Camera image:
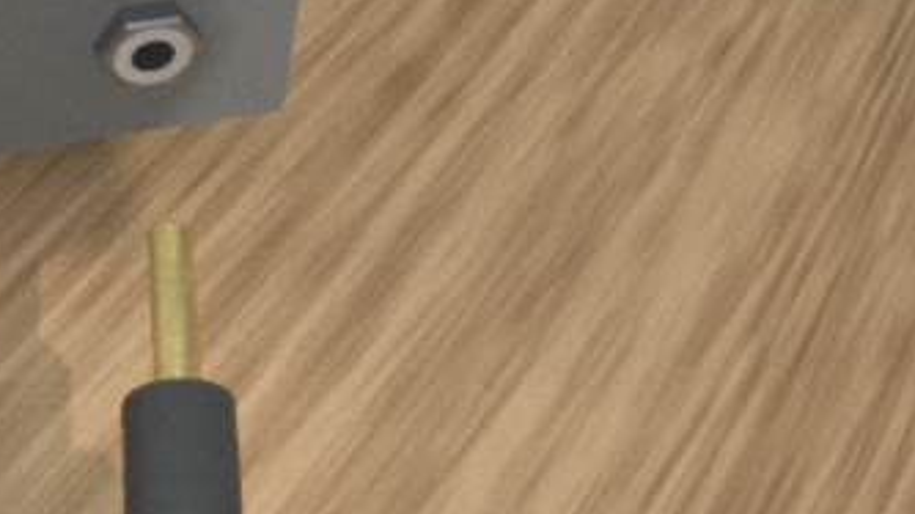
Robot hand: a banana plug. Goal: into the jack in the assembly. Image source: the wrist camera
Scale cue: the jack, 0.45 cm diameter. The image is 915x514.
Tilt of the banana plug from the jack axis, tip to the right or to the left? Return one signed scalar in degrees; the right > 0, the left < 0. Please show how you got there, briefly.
Tip at [169, 230]
20 mm back along its center line: [179, 427]
If it were straight, that would be at [228, 422]
The difference has a component of 47.8 px to the left
At about 12.25 px/mm, that's 47.8 / 12.25 = 3.9 mm
Its tail end leans asin(3.9 / 20) = 11° that way, so its tip points to the right
So: 11

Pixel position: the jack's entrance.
[153, 56]

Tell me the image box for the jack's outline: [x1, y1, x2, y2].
[130, 40, 175, 71]

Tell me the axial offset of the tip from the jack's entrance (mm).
21.8 mm

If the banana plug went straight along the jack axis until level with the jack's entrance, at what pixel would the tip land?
[115, 61]
